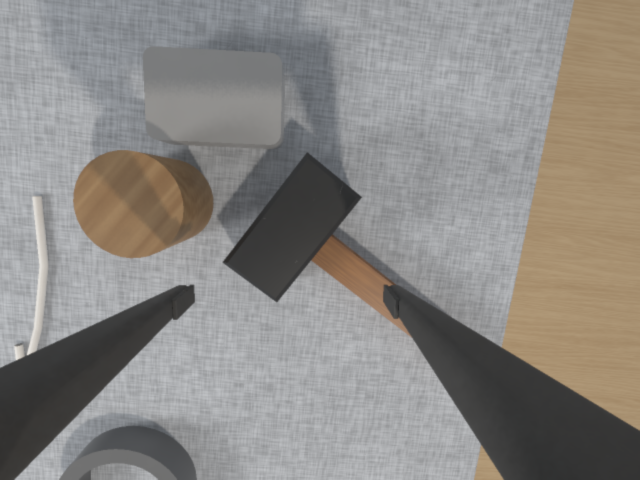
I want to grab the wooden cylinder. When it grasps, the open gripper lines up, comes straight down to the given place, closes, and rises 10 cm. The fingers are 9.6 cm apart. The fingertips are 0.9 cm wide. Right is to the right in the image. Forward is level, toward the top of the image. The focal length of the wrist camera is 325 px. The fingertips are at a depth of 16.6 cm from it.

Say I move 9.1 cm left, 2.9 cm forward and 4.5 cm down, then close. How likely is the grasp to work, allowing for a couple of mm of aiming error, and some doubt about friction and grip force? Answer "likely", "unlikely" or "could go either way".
likely

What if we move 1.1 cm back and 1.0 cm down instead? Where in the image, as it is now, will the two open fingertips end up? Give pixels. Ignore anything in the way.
(202, 306) and (378, 306)

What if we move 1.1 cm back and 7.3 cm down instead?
(230, 275) and (360, 275)

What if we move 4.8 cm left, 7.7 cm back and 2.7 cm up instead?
(79, 473) and (288, 469)

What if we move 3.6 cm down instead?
(215, 274) and (370, 274)

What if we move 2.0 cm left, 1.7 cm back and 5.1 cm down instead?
(193, 293) and (336, 293)

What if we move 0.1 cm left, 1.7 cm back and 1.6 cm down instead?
(205, 312) and (374, 311)

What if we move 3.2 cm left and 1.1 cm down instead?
(142, 286) and (320, 286)

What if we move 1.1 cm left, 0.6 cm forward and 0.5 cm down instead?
(177, 278) and (361, 278)
